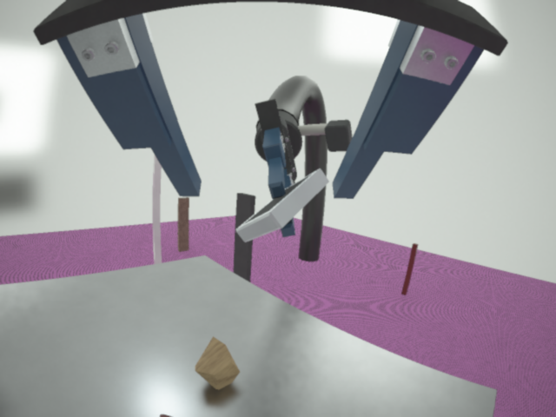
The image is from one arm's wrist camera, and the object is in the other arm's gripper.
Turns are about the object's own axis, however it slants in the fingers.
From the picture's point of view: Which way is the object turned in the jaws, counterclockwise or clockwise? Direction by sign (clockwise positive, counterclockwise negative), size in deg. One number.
-31
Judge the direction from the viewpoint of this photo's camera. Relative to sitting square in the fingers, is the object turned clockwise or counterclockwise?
Counterclockwise
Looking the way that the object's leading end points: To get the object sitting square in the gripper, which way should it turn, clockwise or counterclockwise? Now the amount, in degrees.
Counterclockwise, 31°
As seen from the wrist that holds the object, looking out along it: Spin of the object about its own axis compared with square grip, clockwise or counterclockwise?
Clockwise
